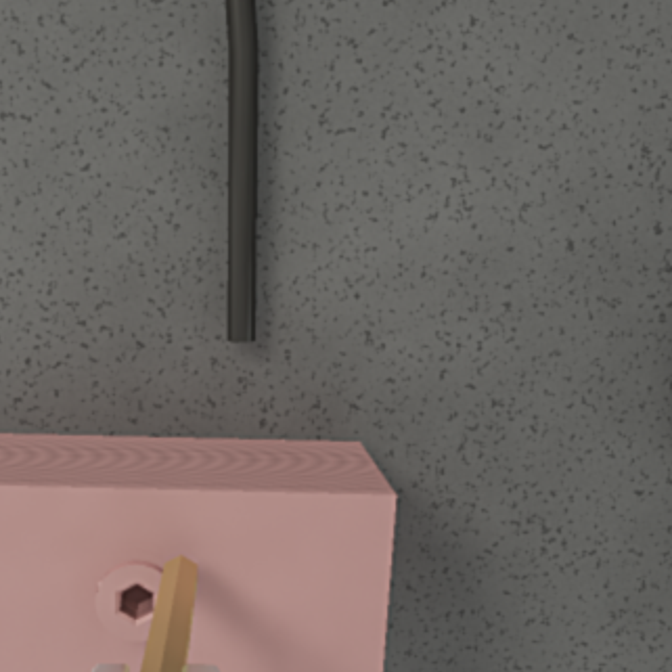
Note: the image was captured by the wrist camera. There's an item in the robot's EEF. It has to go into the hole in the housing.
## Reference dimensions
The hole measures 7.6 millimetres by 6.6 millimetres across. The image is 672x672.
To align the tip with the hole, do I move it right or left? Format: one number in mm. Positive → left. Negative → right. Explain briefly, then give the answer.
Tip at (181, 571), hole at (136, 603)
Gap along the axis ≈ 1.4 mm
Pushed straight in, it lands at (181, 569)
Its miss has a component of 42.1 px right
Scale that way ≈ 5.32 px/mm
Offset = 42.1 / 5.32 = 7.9 mm
=> 7.9

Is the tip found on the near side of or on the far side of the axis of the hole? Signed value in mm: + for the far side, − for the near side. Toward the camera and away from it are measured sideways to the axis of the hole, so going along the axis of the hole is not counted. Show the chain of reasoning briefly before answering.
Tip at (181, 571), hole at (136, 603)
Gap along the axis ≈ 1.4 mm
Pushed straight in, it lands at (181, 569)
Its miss has a component of 37.9 px to the near side
Scale that way ≈ 4.96 px/mm
Offset = 37.9 / 4.96 = 7.6 mm
=> -7.6

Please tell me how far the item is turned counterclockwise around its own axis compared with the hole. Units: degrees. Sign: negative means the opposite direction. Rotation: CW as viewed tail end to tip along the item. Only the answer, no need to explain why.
1
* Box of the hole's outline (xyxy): [119, 586, 153, 621]
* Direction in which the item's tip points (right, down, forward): [0.08, -0.21, 0.97]
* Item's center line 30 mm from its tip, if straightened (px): (179, 645)
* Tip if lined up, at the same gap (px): (136, 606)
